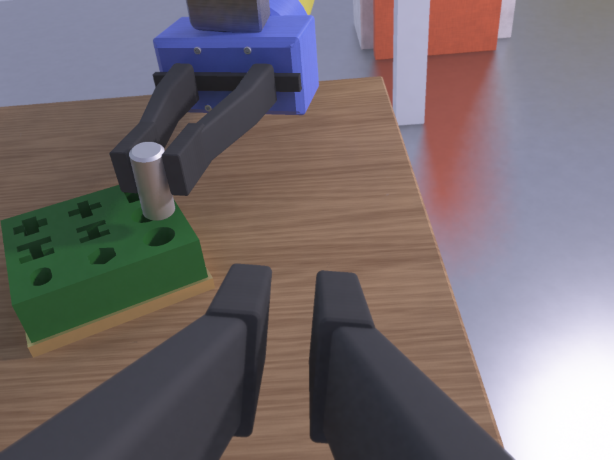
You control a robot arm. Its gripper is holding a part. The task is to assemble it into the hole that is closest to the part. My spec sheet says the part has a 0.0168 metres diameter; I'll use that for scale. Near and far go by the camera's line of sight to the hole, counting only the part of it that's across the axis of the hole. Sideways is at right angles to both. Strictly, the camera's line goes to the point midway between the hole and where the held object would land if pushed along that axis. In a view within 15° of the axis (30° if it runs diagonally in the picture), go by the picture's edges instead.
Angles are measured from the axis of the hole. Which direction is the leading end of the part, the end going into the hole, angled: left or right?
left

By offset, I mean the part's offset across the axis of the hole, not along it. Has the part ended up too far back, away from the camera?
Yes

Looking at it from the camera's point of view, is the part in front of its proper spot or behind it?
behind

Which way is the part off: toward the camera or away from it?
Away from the camera, 6 mm.

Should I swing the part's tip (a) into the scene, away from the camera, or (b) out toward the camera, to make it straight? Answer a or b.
b

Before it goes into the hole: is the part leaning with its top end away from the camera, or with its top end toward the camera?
toward

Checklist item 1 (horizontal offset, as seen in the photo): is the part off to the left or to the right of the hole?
Right

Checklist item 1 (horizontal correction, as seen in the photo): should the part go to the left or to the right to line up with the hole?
Left

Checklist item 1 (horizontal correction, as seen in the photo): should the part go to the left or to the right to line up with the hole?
Left
